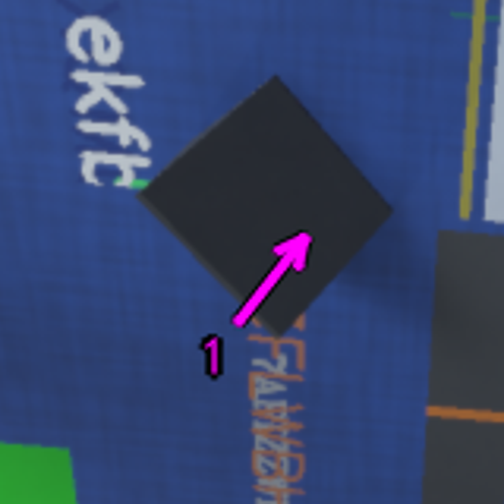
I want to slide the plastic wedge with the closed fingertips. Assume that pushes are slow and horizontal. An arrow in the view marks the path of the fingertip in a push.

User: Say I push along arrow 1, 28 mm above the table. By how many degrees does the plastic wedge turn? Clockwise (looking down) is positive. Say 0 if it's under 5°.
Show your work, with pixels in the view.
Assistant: The push goes from (238, 321) to (304, 238).
In the view, it goes mostly up.
The center of mass is at (270, 203). Projected to the push's height, it's at (259, 219).
The push's line passes right of the center of mass.
Pushing up, right of the center of mass, turns it counterclockwise.
Answer: -43
